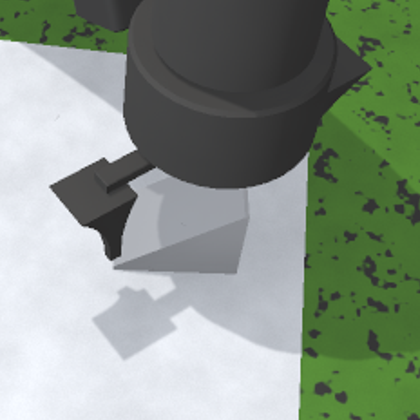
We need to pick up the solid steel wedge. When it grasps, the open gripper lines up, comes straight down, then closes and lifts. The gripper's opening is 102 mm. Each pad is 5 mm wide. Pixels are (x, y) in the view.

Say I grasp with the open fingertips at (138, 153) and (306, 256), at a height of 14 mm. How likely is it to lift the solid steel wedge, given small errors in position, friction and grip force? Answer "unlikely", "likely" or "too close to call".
unlikely
